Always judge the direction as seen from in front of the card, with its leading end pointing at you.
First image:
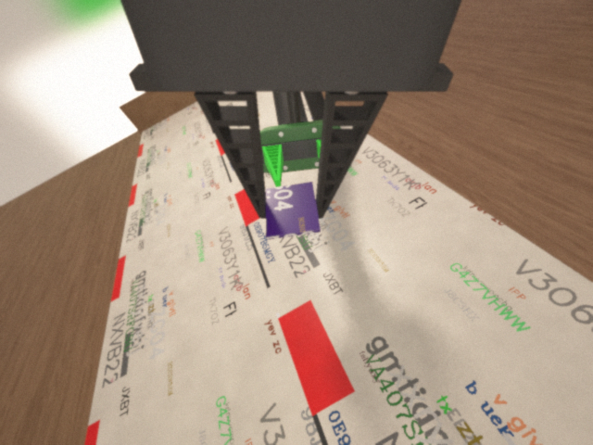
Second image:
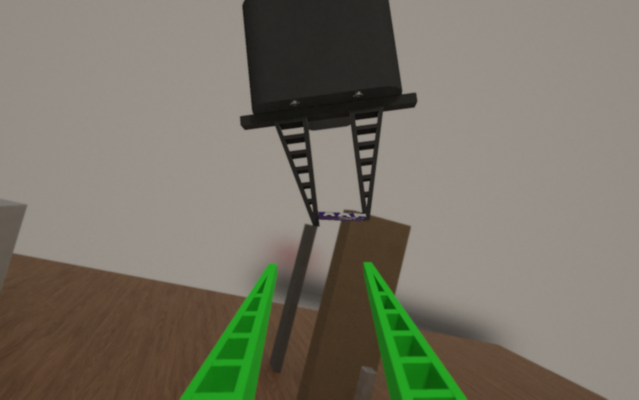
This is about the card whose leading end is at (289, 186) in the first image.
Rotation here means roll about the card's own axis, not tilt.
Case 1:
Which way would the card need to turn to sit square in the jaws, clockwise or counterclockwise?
counterclockwise

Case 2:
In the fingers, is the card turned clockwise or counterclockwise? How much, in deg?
9 degrees clockwise
